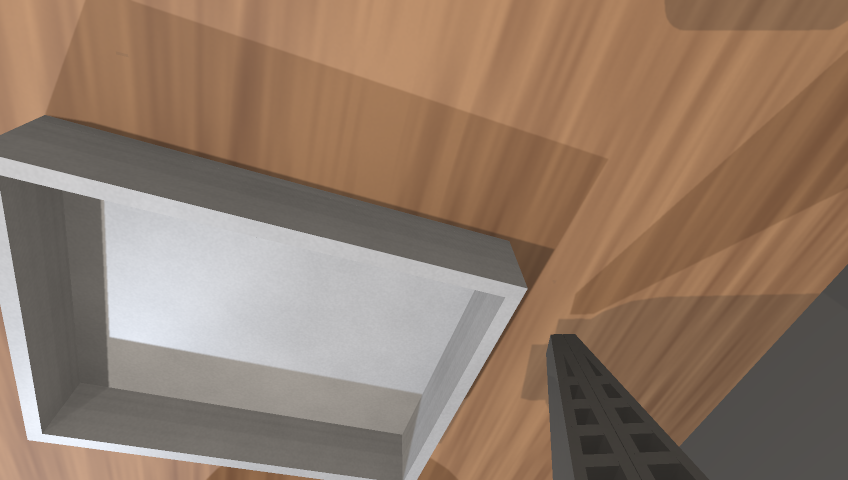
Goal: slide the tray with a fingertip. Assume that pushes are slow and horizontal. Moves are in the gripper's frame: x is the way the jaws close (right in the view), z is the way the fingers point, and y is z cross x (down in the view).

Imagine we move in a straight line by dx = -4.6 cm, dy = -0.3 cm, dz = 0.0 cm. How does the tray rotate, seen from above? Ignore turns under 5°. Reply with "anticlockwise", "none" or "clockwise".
none

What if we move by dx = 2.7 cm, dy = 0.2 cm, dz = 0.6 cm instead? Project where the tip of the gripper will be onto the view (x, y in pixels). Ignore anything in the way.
(637, 330)
